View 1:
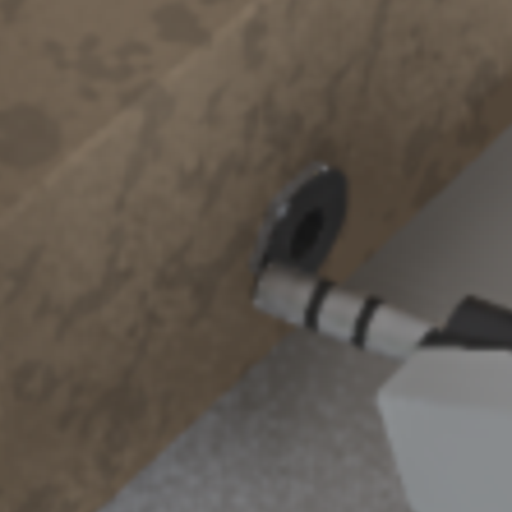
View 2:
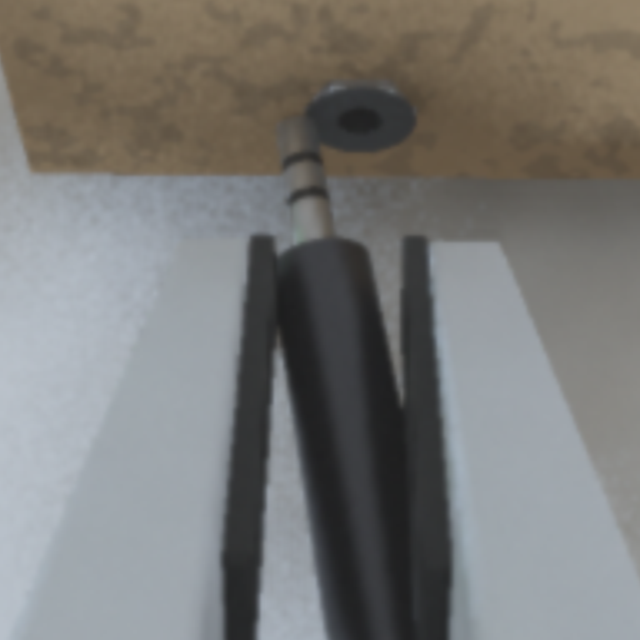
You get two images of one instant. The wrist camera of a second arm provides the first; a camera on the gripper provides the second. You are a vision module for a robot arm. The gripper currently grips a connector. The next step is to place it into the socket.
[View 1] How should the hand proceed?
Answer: Swing the connector's back end 8° toward the bottom of the picture and 6° to the near side, pivoting on its tip. Shift the connector 4.3 mm toward the top of the picture and 3.6 mm to the far side. Then push it straight in.
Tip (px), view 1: (259, 282)
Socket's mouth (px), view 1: (306, 233)
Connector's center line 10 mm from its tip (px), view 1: (395, 333)
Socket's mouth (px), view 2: (360, 120)
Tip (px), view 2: (294, 123)
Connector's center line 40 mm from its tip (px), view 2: (381, 603)
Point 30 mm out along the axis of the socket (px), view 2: (362, 462)
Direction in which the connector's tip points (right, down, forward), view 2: [-0.15, -0.72, 0.68]
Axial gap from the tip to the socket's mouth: 0.4 mm
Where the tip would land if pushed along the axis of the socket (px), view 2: (294, 120)
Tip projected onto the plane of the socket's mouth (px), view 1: (255, 279)
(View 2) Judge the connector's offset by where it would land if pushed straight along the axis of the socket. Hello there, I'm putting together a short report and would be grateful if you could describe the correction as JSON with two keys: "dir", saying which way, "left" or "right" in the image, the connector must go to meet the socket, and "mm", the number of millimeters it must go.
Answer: {"dir": "right", "mm": 5.6}
